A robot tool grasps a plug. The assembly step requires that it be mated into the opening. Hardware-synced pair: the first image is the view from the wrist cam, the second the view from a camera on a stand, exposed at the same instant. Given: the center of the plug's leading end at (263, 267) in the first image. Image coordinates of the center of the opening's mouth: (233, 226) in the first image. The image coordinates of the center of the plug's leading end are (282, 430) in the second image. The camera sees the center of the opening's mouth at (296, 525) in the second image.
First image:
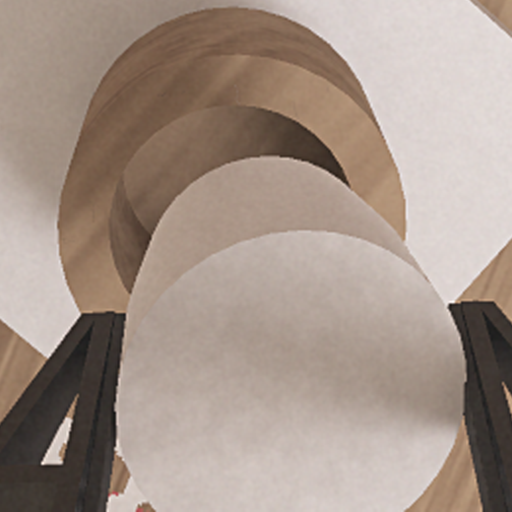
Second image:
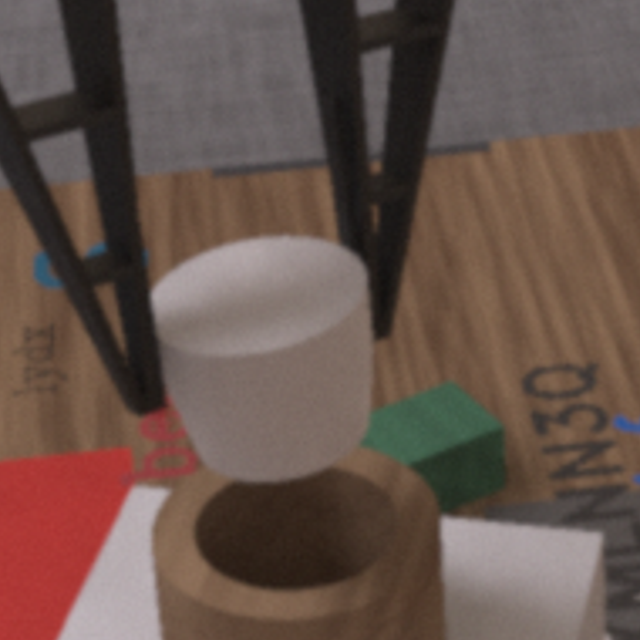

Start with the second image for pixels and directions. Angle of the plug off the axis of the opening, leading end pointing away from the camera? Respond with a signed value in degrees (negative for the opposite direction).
-2.4
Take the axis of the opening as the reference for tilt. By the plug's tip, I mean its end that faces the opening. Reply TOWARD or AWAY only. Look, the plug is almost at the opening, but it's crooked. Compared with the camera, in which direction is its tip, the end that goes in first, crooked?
TOWARD
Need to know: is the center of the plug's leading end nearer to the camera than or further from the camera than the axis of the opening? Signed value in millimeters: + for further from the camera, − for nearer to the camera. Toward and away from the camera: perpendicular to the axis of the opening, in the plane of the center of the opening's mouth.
-4.7
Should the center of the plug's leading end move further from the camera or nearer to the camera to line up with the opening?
Further
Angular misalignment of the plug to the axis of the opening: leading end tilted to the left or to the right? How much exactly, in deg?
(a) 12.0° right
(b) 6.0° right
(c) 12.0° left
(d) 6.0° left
b
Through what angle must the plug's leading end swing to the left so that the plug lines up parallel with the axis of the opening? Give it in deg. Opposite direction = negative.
6.0
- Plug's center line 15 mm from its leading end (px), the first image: (281, 345)
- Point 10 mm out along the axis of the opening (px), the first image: (234, 260)
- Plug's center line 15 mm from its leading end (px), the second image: (265, 344)
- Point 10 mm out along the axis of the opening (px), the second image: (292, 471)
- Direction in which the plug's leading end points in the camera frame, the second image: [0.15, 0.89, 0.44]
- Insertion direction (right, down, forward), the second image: [0.04, 0.88, 0.47]
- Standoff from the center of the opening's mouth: 20.9 mm
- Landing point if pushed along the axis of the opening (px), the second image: (291, 545)
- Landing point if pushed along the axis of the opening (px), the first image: (256, 196)
